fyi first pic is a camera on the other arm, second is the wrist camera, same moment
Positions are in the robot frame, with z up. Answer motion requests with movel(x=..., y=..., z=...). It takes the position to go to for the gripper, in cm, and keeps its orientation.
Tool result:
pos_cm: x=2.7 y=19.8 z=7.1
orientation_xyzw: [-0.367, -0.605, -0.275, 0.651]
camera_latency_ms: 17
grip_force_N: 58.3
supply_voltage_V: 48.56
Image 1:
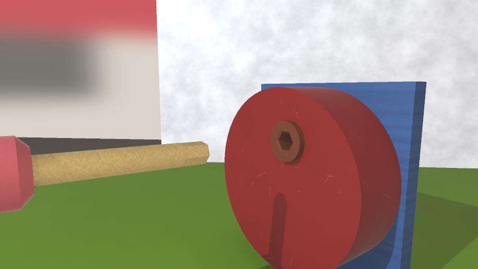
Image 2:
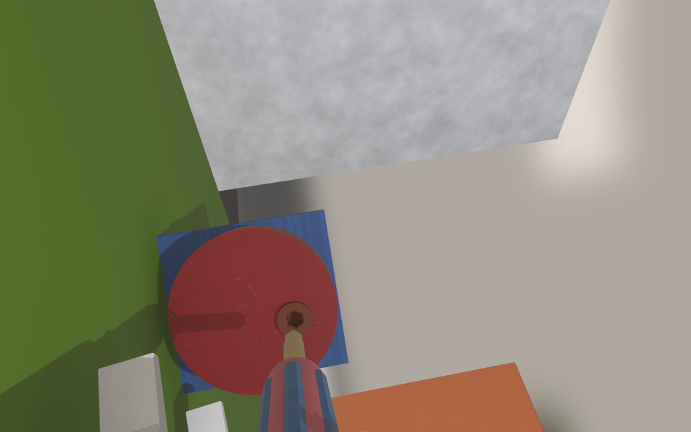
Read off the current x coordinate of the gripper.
2.7 cm
